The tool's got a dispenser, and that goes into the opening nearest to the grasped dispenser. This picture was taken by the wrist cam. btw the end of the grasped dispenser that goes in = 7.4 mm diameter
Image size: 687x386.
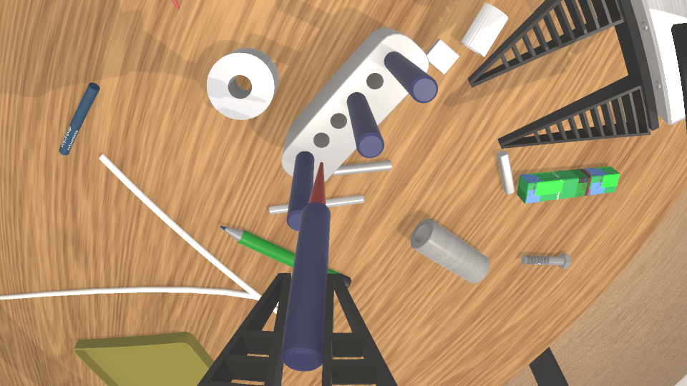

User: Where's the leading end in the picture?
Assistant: (321, 163)

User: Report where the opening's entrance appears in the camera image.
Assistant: (321, 140)

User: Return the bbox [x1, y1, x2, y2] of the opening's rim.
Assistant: [313, 132, 329, 147]

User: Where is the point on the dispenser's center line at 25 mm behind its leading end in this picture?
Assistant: (318, 193)

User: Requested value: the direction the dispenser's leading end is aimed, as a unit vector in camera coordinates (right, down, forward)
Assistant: [0.00, -0.53, 0.85]

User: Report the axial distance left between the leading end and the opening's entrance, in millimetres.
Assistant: 35.6

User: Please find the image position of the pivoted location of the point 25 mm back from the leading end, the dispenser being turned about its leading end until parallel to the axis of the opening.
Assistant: (321, 191)

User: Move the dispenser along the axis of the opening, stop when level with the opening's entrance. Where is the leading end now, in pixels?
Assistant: (321, 135)

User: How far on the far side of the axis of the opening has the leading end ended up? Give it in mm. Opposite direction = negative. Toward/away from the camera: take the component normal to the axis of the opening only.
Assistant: -2.9

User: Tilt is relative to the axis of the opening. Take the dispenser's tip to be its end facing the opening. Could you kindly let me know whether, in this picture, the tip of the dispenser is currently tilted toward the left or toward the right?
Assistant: The tip is tilted toward the right.

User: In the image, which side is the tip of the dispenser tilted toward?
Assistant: Right

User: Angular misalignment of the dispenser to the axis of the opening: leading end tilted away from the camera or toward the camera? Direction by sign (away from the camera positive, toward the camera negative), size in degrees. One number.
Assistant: -3

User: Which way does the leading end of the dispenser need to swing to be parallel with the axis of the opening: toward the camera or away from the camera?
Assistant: away
